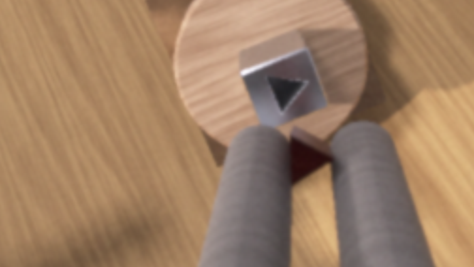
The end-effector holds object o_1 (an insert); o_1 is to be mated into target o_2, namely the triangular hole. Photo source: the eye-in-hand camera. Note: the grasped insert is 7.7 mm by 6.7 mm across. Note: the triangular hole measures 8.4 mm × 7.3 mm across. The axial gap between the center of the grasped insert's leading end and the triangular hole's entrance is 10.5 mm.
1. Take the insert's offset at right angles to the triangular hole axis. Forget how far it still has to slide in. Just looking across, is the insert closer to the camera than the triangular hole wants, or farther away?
farther away

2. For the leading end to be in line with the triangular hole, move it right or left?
left

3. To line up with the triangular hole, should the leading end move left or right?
left

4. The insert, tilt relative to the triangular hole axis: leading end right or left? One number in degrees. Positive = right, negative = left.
1

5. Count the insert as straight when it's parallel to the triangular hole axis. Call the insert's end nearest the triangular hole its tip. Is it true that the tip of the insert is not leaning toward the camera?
Yes

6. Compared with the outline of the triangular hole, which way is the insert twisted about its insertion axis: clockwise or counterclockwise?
It's twisted clockwise.

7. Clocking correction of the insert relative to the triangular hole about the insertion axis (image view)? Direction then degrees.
CCW 19 deg

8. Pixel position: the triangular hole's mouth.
(284, 90)

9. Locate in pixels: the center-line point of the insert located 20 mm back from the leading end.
(306, 151)

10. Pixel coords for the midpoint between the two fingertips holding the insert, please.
(311, 156)

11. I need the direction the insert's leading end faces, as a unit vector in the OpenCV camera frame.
[0.05, 0.00, 1.00]

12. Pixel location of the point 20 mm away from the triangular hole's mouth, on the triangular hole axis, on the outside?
(292, 118)

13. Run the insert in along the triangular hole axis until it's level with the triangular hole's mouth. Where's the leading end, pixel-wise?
(301, 128)

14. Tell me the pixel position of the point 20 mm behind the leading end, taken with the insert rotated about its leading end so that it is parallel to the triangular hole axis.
(317, 181)
